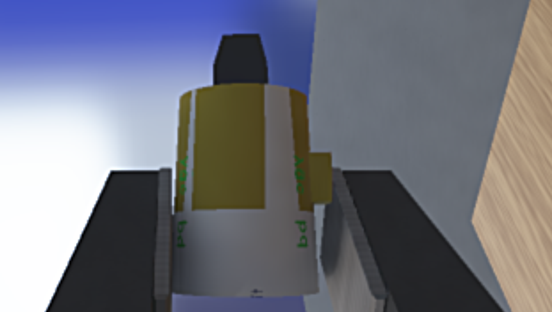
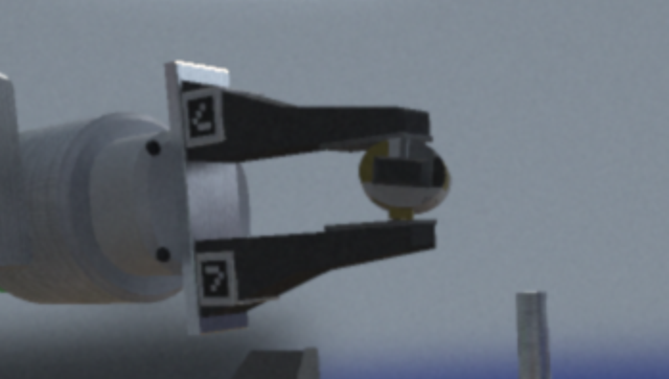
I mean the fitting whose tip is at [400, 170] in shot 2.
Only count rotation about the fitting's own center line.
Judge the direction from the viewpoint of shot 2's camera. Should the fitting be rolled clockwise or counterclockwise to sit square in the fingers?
Counterclockwise

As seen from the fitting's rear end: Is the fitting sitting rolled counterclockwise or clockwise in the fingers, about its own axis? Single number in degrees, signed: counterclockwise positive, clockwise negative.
+7

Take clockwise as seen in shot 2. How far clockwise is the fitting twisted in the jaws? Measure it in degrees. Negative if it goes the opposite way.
+7
